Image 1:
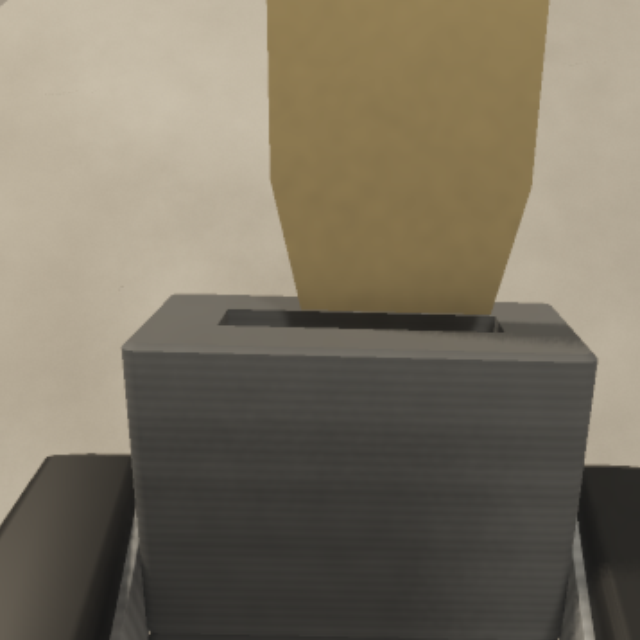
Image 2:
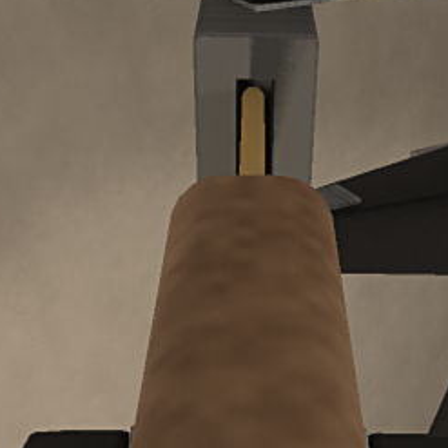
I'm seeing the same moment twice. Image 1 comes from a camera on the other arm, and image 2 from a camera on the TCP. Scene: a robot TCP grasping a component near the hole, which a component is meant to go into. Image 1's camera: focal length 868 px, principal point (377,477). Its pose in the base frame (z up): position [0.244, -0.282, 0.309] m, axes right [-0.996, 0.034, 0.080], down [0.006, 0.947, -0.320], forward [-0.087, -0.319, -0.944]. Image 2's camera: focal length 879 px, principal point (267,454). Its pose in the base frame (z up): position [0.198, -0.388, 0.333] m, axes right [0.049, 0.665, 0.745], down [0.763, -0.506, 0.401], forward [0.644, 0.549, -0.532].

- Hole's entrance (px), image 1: (361,320)
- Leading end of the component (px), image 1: (395,310)
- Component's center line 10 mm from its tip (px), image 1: (401,147)
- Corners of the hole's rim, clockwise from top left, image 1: (227,309), (495,316), (505,332), (217,325)
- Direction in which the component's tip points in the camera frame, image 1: [-0.03, 0.92, 0.40]
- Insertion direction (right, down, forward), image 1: [-0.03, 0.92, 0.40]
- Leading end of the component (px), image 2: (252,139)
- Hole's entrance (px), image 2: (254,155)
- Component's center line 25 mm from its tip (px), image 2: (251,230)
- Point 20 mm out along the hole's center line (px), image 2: (254,226)
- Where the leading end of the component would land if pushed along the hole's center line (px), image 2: (252,137)
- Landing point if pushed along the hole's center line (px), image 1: (395,320)
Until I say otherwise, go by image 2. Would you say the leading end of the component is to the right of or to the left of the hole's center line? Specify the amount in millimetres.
0.2 mm left
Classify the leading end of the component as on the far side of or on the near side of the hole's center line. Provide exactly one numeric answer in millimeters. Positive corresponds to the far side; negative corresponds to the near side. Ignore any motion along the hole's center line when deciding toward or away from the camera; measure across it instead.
-2.2
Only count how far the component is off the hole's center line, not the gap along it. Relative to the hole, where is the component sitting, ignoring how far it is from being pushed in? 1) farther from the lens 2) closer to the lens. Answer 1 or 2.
2
